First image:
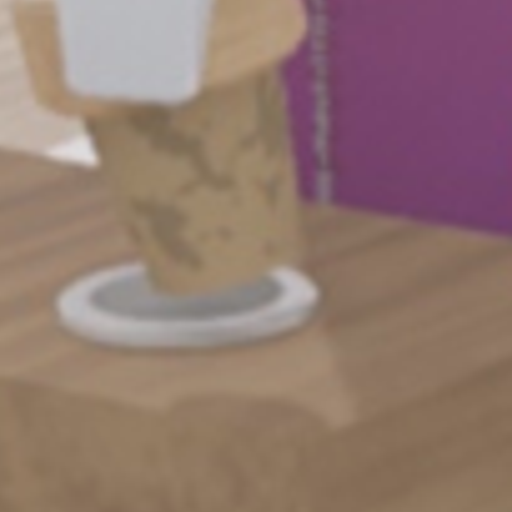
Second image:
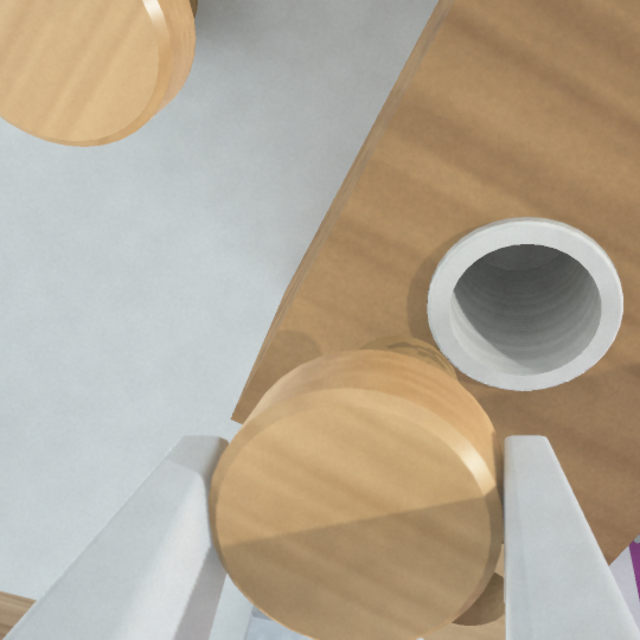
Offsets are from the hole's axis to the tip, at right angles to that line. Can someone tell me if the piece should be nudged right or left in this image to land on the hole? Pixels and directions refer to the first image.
It should be nudged left.
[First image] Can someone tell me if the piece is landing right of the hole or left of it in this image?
It's landing right of it.
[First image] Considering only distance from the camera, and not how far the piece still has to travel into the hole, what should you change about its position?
Move it farther from the camera
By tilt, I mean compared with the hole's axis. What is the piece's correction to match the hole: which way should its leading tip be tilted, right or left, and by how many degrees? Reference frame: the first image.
Left, 13 degrees
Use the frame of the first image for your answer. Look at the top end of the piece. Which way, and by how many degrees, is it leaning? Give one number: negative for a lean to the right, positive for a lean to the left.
+13°
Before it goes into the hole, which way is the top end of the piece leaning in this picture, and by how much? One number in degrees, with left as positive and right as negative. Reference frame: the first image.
13°
